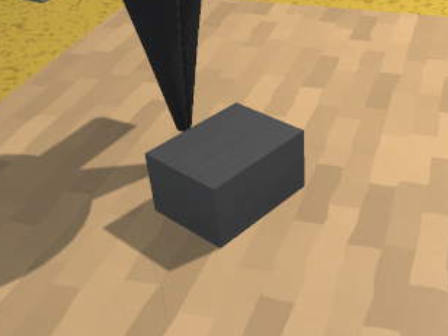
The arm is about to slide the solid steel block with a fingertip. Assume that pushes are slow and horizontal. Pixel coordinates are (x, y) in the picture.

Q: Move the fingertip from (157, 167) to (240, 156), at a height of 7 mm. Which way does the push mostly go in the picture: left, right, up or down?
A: right

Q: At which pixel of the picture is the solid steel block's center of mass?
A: (228, 170)

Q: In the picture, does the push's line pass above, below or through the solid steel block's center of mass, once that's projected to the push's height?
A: Above it

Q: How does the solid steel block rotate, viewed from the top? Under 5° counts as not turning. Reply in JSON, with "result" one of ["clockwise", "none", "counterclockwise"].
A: {"result": "clockwise"}
